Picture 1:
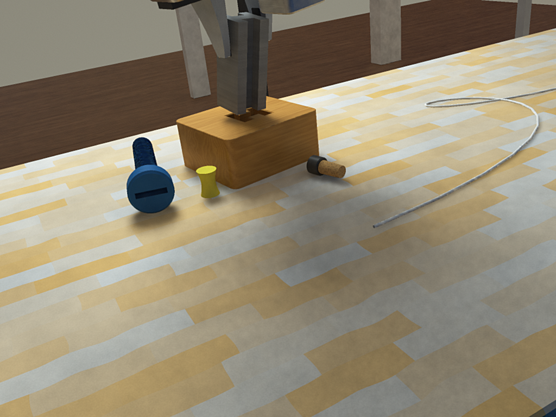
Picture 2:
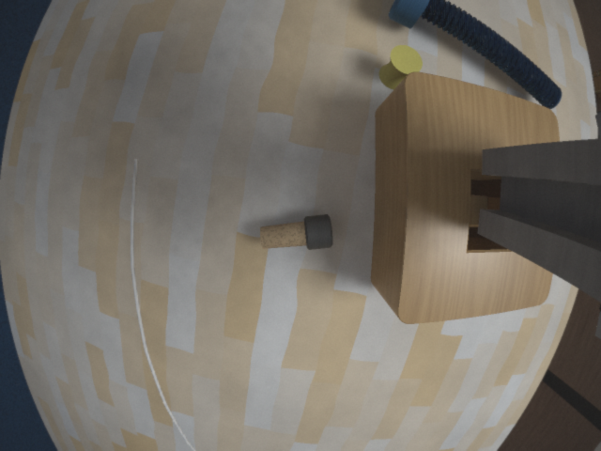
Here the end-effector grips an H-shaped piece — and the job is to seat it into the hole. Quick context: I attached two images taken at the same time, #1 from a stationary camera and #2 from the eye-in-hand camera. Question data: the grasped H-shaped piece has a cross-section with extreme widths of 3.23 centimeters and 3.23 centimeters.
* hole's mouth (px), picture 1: [249, 113]
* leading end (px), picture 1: [241, 106]
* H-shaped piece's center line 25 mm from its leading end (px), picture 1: [241, 80]
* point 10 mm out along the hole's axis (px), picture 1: [247, 103]
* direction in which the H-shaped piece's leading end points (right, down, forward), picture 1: [-0.04, 0.87, 0.49]
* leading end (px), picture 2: [513, 194]
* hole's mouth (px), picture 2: [499, 212]
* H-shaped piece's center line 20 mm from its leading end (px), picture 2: [543, 200]
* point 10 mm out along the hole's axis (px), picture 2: [514, 214]
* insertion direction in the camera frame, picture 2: [0.00, -0.11, 0.99]
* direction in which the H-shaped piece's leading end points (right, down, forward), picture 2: [0.14, -0.19, 0.97]
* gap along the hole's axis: 9.2 mm
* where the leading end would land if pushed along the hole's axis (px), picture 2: [499, 193]
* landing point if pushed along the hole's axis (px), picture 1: [242, 116]
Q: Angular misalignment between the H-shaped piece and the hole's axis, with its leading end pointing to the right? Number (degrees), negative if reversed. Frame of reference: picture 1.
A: -8
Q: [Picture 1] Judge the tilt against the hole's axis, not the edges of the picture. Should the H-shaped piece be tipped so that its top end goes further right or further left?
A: left
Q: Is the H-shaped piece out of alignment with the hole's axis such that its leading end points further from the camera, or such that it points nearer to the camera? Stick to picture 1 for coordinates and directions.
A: further
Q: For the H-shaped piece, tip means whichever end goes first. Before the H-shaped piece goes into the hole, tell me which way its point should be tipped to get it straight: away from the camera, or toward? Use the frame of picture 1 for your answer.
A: Toward
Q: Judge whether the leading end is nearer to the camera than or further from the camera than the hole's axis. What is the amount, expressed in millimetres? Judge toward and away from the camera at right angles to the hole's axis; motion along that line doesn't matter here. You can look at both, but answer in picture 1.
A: nearer, 4.9 mm
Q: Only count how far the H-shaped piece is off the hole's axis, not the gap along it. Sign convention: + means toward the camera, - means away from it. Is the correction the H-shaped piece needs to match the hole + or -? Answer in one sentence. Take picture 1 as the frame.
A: The correction is -.
